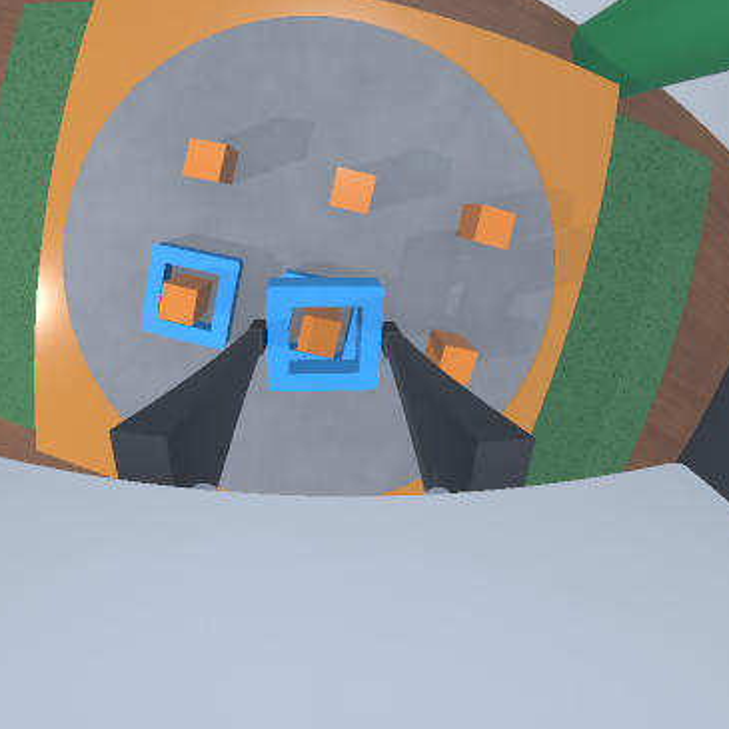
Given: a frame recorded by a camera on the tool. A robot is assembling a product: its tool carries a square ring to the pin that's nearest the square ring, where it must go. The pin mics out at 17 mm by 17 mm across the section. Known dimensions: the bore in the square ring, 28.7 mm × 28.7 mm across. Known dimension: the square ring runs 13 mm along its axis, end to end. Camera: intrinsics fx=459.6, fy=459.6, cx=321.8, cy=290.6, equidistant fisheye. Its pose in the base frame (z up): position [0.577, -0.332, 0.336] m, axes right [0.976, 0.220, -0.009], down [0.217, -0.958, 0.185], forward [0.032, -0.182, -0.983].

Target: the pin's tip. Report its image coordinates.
(318, 336)
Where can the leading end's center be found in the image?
(322, 328)
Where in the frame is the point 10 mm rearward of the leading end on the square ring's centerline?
(324, 338)
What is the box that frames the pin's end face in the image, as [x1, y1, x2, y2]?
[296, 314, 341, 358]
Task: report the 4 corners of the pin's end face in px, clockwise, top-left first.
(304, 314), (341, 323), (333, 358), (296, 350)
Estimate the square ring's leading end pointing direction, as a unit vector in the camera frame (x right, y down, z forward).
[-0.08, -0.30, 0.95]
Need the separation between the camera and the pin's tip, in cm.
20.6 cm
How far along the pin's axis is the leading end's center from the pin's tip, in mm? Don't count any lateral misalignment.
Can't tell exactly from this far: about 0 to 14 mm. A closer look would settle it.
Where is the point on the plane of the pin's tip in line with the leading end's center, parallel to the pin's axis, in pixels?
(322, 322)
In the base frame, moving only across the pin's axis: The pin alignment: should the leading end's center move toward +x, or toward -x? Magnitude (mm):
-x, 0.2 mm
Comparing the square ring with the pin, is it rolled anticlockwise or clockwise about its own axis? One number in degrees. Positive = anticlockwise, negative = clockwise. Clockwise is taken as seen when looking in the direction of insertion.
12
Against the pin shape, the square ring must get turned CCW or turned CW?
CW
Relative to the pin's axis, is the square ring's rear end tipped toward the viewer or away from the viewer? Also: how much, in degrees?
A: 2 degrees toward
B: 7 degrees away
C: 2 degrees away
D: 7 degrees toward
B
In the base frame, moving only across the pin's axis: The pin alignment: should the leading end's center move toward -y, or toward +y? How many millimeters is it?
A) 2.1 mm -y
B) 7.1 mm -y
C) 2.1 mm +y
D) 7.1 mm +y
B
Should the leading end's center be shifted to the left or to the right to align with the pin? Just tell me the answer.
left
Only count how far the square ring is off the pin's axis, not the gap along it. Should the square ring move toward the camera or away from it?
away
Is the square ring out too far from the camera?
No
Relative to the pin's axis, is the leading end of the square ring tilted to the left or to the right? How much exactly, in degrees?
left, 5 degrees
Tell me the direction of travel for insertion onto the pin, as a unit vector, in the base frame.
[0.00, 0.00, -1.00]
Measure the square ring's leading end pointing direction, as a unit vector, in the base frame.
[-0.11, 0.10, -0.99]
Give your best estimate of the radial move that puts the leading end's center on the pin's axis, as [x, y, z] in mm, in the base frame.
[-0.2, -7.1, 0.0]
